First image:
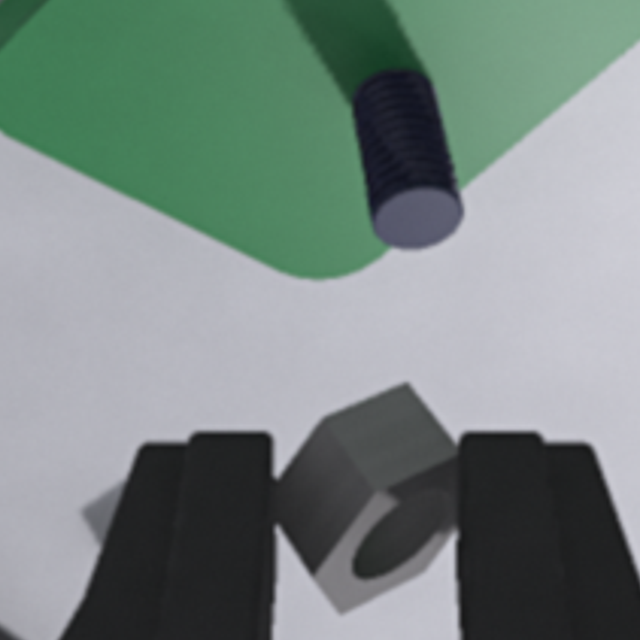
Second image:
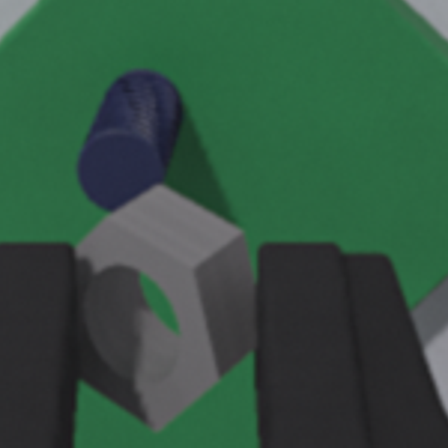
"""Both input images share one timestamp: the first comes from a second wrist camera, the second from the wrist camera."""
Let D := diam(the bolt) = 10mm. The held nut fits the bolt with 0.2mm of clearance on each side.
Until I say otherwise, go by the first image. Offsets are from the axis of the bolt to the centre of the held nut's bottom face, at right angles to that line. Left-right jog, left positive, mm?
-10.5 mm

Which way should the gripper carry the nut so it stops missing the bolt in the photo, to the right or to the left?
It should carry it to the right.

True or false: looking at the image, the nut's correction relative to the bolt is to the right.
True

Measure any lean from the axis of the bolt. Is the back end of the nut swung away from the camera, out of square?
Yes

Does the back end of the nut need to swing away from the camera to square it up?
No

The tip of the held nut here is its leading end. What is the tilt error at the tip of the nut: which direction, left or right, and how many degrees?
Left, 26°

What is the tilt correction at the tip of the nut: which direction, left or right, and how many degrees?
Right, 26°

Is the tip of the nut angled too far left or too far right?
Too far left
